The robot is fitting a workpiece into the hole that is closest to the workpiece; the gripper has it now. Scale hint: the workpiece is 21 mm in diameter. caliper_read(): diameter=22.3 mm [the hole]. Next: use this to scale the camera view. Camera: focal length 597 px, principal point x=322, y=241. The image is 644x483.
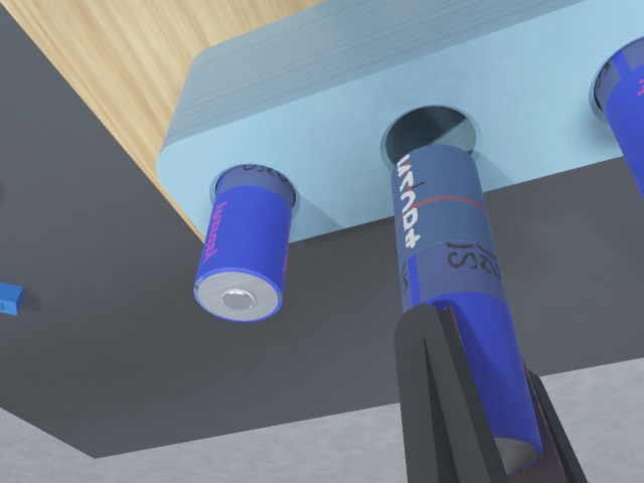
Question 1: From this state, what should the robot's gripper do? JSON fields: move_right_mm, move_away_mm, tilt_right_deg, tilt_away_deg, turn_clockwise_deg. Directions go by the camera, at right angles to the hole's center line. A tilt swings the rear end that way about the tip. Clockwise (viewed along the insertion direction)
{"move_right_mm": 0.2, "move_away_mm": -4.6, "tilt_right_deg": -2, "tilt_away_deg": -2, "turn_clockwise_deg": 0}
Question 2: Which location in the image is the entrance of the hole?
x=430, y=147
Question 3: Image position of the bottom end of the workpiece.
x=433, y=176
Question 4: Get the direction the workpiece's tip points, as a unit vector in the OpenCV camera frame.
[0.01, -0.76, 0.65]
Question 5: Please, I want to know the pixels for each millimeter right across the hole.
4.1
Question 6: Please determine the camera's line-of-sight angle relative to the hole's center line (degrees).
39°
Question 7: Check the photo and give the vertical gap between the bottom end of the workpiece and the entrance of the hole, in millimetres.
5.6 mm
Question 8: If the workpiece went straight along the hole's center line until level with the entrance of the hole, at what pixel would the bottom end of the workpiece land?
x=431, y=161
